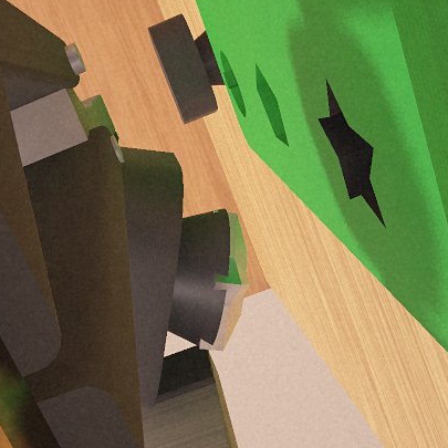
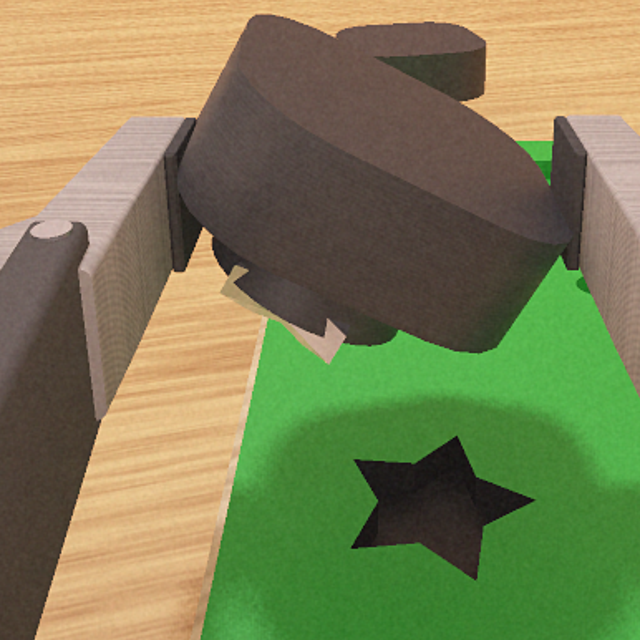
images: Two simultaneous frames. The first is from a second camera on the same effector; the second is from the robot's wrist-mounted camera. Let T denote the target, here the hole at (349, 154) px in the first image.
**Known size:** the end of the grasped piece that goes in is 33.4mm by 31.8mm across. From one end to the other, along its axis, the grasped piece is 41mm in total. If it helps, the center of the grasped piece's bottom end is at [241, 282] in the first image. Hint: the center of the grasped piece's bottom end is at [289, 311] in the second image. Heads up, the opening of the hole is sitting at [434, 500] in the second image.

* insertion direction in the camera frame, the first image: [0.93, -0.36, -0.11]
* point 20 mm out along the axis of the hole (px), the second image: [436, 403]
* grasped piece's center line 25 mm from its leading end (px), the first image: [143, 271]
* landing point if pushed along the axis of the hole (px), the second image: [295, 458]

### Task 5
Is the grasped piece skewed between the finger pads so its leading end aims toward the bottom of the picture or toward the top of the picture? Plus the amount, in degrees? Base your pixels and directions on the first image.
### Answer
down, 29°

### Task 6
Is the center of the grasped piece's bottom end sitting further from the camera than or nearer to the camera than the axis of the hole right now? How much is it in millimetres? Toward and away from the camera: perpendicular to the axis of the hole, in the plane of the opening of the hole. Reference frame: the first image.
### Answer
further, 20.0 mm

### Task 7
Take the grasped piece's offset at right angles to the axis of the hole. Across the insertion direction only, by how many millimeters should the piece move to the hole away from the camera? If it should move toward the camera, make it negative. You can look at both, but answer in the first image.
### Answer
-20.0 mm

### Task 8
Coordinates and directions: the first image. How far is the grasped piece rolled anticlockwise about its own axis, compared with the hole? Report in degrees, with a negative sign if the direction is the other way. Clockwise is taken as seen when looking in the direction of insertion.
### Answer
+4

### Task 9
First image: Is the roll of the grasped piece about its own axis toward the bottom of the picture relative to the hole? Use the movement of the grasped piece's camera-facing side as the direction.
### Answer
no
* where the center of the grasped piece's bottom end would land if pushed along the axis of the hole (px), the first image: [361, 238]
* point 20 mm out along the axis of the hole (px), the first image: [261, 188]
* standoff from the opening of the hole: 31.1 mm
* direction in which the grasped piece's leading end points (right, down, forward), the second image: [-0.49, 0.83, 0.26]
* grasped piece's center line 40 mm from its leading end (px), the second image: [402, 122]

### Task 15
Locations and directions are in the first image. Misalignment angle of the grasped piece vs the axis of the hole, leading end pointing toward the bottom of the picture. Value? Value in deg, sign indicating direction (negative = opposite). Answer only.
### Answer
+27

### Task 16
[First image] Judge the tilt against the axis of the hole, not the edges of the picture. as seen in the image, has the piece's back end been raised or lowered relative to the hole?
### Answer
it's been raised.

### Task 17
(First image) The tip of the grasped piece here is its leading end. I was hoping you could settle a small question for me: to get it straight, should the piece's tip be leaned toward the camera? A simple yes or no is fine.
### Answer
Yes

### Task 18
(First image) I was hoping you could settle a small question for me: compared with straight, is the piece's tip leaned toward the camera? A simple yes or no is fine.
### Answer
No
